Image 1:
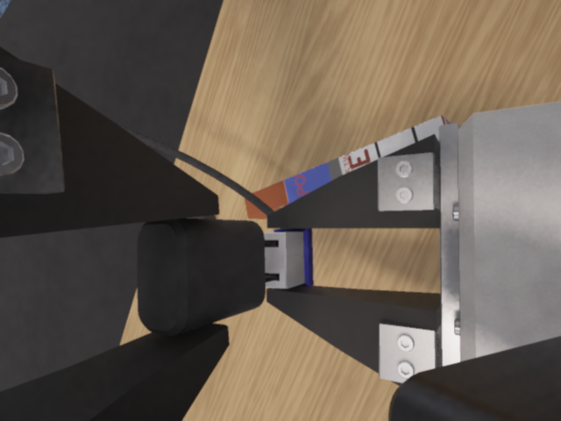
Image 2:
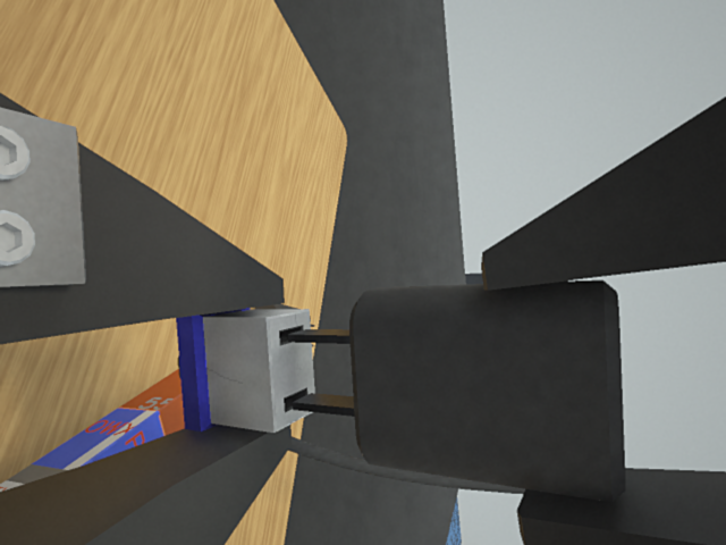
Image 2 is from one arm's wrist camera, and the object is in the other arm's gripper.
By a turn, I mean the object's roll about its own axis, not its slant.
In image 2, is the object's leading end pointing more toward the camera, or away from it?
away
